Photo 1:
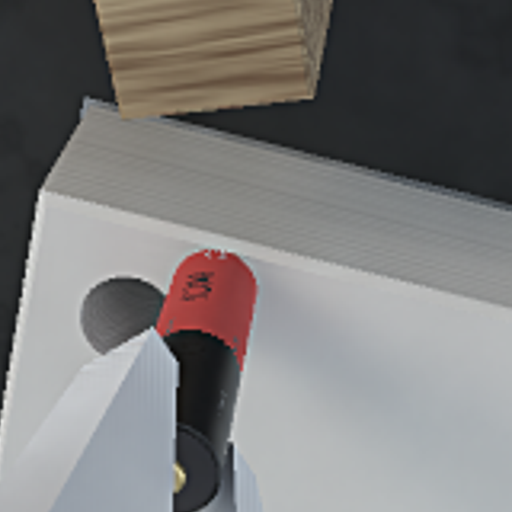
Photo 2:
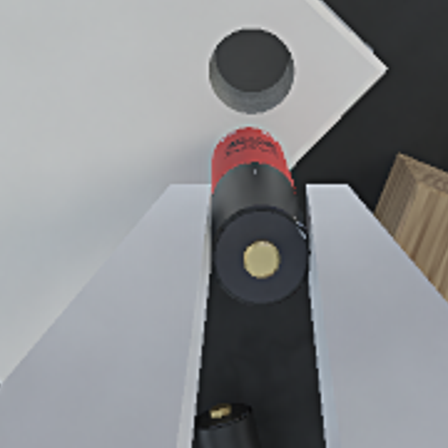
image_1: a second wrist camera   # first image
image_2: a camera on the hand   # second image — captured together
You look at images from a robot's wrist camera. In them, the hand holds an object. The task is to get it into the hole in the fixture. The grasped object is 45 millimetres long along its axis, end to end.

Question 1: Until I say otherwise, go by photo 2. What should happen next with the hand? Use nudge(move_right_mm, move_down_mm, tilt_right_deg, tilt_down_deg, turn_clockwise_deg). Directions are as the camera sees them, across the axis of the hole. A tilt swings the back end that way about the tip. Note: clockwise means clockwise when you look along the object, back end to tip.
nudge(0.5, -12.9, -2, -2, 0)
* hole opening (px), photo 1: (128, 321)
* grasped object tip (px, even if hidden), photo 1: (214, 288)
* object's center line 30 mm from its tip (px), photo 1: (184, 402)
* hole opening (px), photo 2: (251, 71)
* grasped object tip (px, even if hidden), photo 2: (248, 163)
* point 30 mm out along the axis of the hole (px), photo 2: (250, 95)
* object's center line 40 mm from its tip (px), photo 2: (259, 245)
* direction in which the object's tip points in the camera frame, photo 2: [-0.04, -0.04, 1.00]
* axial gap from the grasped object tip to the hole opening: 2.3 mm
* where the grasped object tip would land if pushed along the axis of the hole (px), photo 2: (248, 160)
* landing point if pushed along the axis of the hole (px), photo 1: (216, 280)
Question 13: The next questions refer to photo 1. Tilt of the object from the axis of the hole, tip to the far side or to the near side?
far side
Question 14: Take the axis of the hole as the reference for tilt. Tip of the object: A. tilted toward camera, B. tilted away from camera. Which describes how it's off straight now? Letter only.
B
